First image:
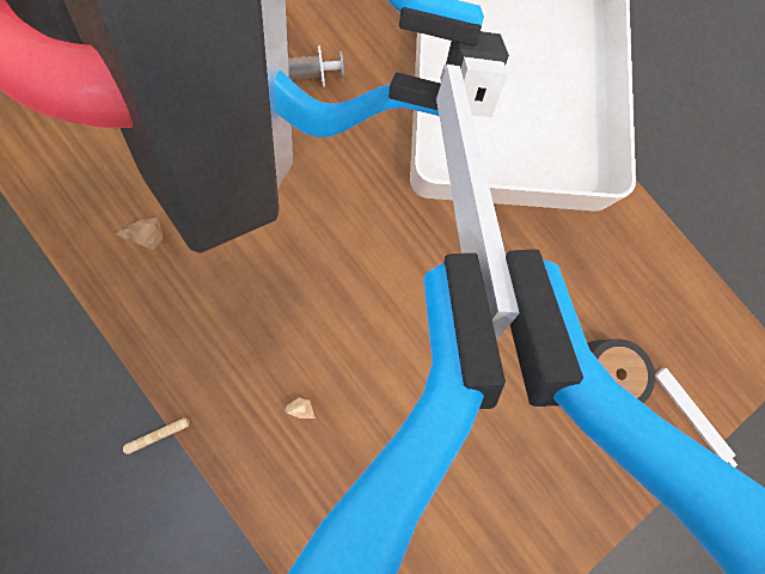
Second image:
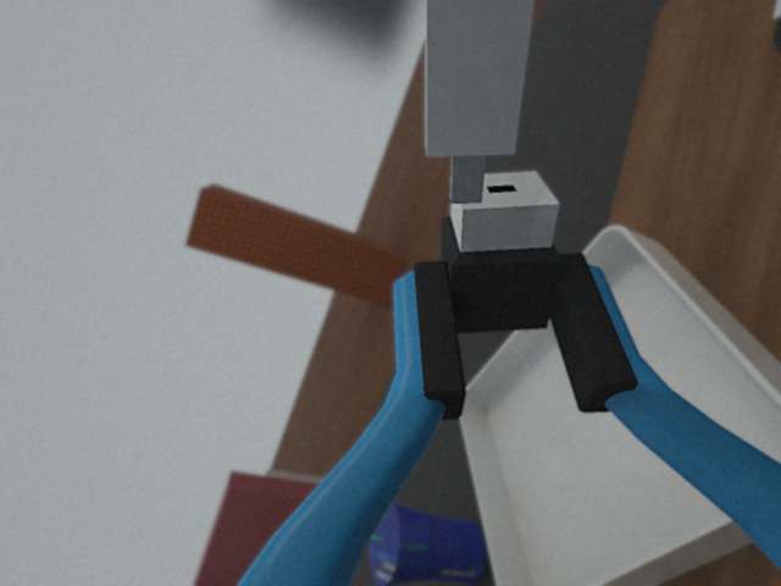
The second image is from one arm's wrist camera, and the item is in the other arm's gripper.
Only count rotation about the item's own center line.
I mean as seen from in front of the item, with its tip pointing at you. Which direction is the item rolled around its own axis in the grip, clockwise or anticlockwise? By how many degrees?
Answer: anticlockwise, 14 deg

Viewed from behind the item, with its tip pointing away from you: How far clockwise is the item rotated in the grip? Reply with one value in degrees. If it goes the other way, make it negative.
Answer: 14

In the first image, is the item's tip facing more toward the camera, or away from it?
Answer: away

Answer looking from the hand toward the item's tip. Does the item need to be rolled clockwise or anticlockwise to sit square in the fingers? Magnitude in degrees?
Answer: anticlockwise, 14 deg
